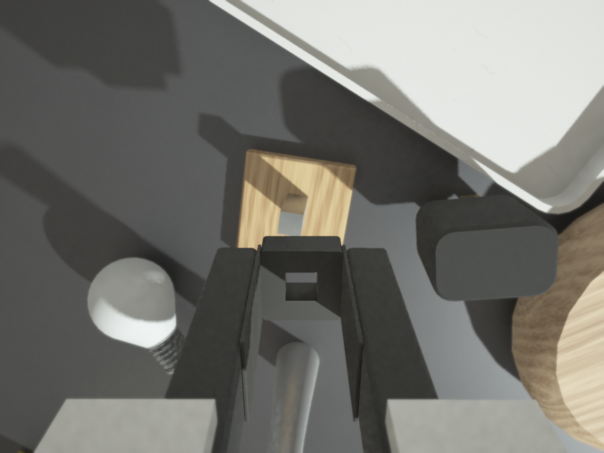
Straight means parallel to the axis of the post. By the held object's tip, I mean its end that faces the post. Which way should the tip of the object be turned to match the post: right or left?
Right

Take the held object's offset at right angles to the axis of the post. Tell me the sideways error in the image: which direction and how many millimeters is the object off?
Right, 6.3 mm

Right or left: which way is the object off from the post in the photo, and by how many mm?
Right, 6.3 mm

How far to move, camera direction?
1.4 mm toward the camera.

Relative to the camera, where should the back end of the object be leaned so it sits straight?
Toward the camera

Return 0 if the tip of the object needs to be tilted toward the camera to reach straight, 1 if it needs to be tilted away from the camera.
1

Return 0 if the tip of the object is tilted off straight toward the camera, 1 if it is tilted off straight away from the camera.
0

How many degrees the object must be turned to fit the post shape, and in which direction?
8° clockwise
